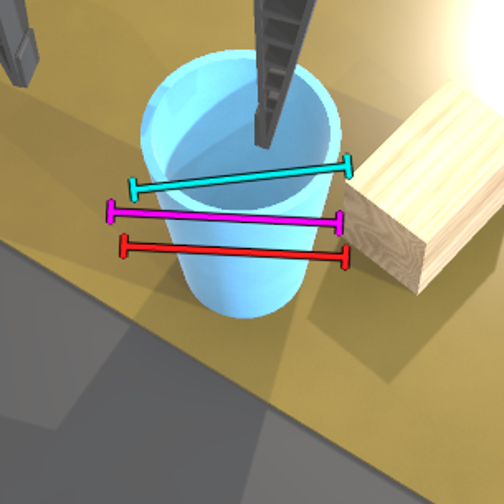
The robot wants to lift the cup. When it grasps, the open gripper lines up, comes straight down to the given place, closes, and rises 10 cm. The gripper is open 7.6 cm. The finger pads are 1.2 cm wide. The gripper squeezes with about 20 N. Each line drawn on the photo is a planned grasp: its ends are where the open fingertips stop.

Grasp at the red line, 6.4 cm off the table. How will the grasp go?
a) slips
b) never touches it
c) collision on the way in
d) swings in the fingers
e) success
a
